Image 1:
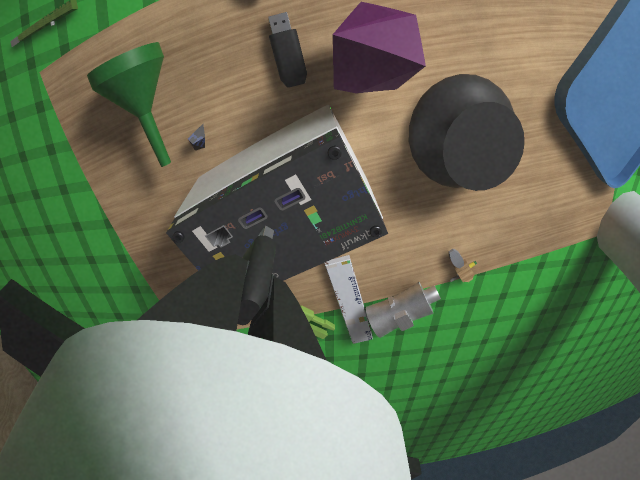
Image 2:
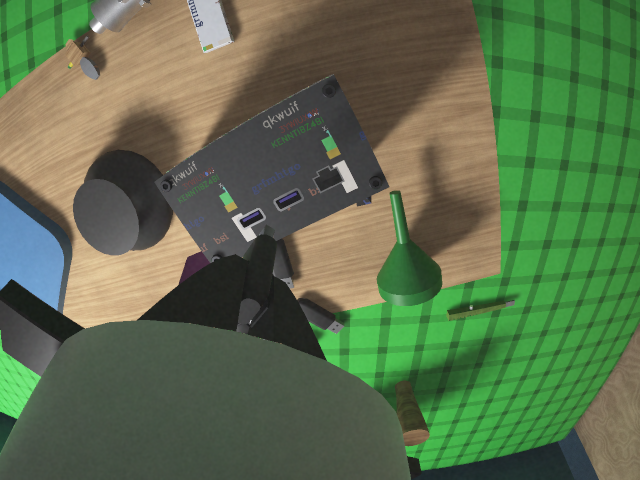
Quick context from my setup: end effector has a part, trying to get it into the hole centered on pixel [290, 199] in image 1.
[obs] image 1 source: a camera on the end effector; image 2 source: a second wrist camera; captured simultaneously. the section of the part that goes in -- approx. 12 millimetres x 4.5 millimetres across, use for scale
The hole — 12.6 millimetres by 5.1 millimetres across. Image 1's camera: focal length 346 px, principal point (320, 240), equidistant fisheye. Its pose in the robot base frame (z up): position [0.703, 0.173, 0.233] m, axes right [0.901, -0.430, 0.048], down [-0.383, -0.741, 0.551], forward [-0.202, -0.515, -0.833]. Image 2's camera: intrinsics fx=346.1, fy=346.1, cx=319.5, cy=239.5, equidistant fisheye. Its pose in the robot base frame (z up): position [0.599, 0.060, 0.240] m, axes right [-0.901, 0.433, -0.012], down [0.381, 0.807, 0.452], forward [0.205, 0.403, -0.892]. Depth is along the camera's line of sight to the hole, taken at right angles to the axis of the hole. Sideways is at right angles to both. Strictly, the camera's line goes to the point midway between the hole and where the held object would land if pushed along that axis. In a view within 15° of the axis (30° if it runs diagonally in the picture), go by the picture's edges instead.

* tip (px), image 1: (262, 237)
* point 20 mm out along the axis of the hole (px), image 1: (288, 219)
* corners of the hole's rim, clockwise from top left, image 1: (276, 200), (298, 189), (303, 197), (281, 208)
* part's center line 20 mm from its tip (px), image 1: (256, 263)
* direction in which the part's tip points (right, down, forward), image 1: [-0.02, -0.50, 0.86]
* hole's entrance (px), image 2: (251, 219)
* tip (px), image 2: (263, 236)
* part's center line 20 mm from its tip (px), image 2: (257, 262)
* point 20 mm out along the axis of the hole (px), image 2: (243, 236)
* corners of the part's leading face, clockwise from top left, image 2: (266, 224), (275, 229), (260, 248), (252, 243)
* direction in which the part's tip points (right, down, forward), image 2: [-0.02, -0.50, 0.86]
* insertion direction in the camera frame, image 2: [0.01, -0.45, 0.89]
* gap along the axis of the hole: 28.6 mm
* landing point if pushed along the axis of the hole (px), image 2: (272, 211)
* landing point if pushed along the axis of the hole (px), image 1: (268, 206)
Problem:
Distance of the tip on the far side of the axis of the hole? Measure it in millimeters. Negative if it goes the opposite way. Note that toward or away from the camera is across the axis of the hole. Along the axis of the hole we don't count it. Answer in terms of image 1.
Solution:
5.7
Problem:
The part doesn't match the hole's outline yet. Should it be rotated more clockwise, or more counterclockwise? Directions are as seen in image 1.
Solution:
It should be rotated more clockwise.
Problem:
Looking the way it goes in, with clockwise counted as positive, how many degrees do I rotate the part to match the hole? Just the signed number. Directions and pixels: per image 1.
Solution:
+26
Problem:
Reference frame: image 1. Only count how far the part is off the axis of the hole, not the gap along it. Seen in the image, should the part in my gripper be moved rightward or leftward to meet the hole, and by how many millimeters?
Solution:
Rightward, 10.5 mm
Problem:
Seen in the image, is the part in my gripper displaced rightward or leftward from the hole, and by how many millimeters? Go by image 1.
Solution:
Leftward, 10.5 mm
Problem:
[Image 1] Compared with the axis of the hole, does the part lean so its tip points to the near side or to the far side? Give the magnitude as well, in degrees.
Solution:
3° to the far side
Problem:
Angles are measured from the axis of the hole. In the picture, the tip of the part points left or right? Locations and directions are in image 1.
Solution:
right
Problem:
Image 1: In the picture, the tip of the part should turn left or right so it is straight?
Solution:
left
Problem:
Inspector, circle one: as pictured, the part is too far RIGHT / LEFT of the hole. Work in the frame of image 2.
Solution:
Right
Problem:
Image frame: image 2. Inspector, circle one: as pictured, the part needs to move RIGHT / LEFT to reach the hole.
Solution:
Left
